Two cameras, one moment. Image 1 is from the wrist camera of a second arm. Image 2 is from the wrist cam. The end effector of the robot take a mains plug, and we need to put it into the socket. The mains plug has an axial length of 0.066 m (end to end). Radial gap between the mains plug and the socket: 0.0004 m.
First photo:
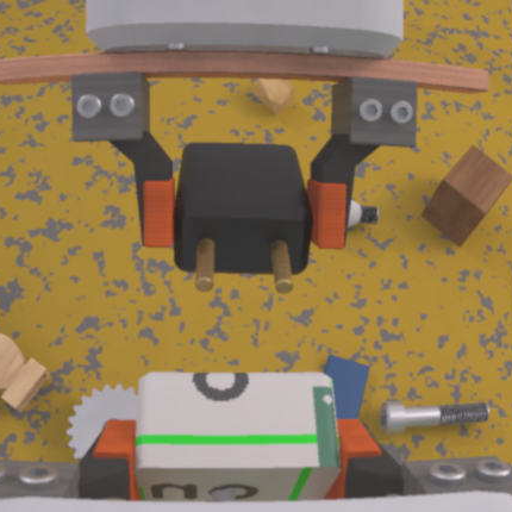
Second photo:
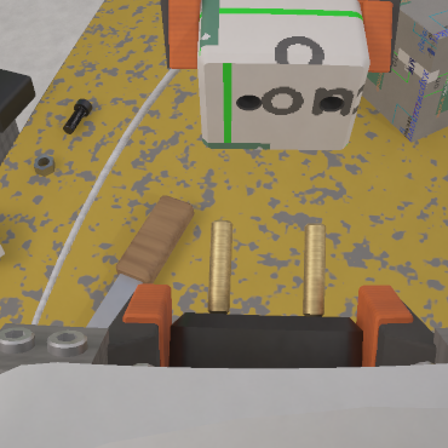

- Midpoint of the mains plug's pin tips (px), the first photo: (244,286)
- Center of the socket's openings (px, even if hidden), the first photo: (222,403)
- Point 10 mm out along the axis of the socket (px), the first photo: (221,361)
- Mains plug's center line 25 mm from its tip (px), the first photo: (242,233)
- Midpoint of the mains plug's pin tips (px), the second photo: (268,222)
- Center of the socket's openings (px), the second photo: (290,103)
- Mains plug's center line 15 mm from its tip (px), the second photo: (266,296)
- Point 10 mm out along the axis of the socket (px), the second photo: (292,139)
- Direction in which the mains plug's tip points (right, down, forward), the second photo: [0.04, -0.98, 0.19]
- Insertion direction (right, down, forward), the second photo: [0.01, -0.87, 0.49]
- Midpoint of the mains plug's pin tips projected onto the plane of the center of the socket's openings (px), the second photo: (266,103)
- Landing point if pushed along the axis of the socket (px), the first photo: (249,403)

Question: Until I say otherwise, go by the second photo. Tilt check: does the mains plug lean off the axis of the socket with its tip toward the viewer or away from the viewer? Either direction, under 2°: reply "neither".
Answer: Toward

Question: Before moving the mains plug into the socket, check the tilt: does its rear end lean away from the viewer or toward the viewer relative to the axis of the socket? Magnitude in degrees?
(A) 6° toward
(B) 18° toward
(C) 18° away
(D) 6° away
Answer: C

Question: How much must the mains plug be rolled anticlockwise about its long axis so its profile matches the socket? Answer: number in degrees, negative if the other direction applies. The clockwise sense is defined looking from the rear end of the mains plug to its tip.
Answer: 0

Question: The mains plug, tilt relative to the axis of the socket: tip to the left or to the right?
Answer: Right
